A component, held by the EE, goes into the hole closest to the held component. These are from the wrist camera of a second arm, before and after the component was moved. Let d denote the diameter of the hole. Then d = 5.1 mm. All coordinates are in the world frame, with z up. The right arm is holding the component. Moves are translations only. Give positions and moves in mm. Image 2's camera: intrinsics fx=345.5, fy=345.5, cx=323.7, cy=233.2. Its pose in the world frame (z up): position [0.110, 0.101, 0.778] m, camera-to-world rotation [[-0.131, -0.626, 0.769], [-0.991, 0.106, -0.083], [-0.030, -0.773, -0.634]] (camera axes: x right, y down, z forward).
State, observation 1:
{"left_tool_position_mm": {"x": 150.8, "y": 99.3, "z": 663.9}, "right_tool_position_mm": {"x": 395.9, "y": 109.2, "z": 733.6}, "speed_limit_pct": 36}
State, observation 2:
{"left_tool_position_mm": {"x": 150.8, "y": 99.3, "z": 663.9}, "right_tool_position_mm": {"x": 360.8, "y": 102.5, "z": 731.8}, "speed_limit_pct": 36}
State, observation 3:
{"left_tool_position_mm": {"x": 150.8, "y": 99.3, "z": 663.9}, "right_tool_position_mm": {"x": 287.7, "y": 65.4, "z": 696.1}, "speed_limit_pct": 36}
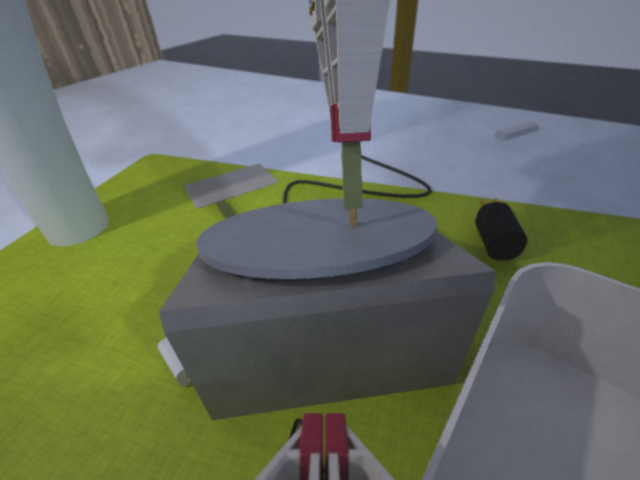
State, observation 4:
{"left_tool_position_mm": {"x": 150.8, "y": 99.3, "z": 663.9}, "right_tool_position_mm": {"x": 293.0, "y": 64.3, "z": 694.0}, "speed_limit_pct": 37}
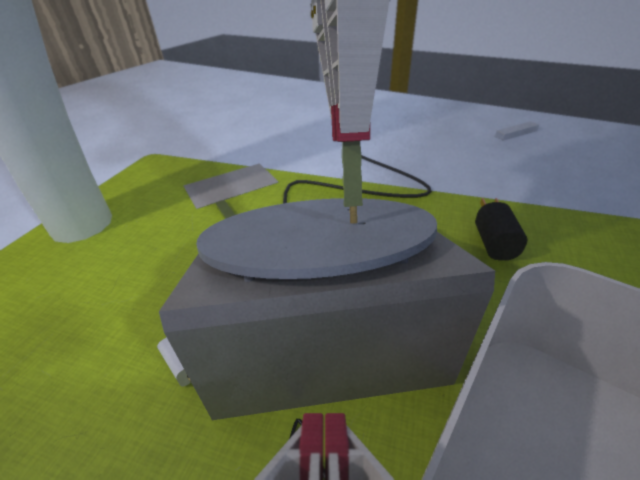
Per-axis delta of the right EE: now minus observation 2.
{"x": -67.8, "y": -38.2, "z": -37.8}

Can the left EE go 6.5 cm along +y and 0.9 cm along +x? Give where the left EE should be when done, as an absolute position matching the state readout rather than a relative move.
{"x": 159.8, "y": 164.3, "z": 663.9}
